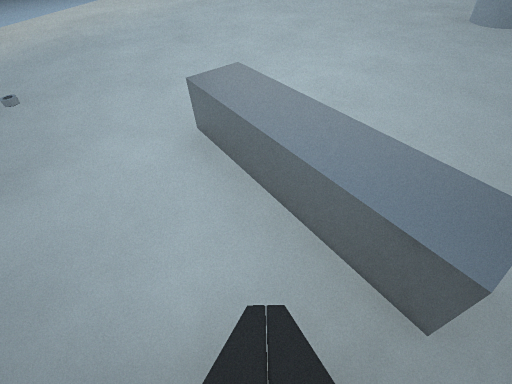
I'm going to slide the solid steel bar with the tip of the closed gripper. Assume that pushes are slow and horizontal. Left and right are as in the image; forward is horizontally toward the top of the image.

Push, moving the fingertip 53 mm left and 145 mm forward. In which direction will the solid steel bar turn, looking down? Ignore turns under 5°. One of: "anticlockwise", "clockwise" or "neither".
neither
